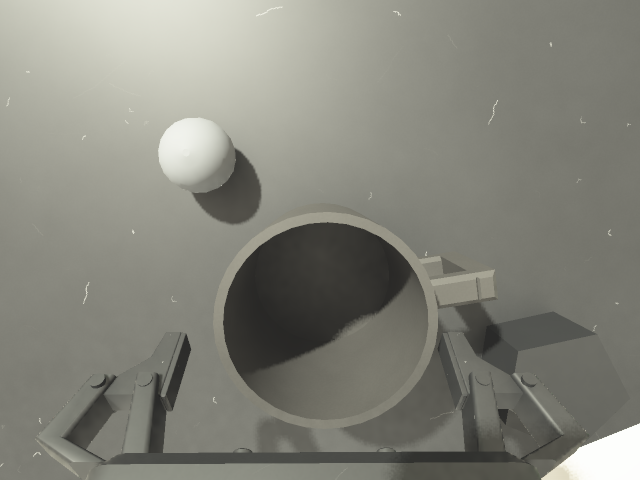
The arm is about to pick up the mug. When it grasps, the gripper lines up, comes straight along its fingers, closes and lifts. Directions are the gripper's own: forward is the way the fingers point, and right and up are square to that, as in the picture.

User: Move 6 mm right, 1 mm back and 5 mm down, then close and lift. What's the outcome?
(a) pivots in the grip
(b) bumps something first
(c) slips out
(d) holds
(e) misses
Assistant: d

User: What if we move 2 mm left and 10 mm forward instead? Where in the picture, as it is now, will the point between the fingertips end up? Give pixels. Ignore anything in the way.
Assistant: [308, 319]

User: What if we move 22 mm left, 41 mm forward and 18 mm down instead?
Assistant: [270, 295]

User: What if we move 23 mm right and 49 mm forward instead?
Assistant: [363, 256]

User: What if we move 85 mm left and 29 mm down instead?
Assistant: [112, 383]

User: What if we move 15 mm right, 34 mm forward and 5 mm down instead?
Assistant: [347, 287]

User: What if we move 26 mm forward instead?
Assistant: [315, 291]
